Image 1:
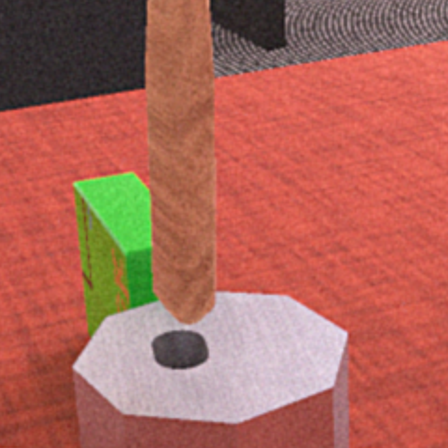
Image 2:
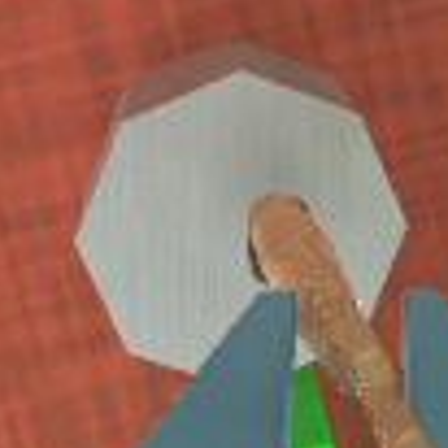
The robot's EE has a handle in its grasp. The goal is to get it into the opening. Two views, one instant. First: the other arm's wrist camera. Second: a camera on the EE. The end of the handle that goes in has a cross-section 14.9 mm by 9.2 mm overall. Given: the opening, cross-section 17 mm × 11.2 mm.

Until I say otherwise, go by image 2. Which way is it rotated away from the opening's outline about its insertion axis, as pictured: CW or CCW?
CCW
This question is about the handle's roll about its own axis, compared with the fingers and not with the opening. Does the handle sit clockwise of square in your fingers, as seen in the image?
No
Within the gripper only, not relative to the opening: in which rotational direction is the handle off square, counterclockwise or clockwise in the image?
Counterclockwise
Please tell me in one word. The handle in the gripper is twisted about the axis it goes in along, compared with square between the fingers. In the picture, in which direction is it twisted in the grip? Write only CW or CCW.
CCW
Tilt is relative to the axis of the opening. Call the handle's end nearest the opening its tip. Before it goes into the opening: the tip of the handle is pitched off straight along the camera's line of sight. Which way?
Away from the lens
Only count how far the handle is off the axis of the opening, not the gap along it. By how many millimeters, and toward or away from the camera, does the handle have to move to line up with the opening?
4.9 mm away from the camera.
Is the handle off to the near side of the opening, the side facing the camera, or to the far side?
near
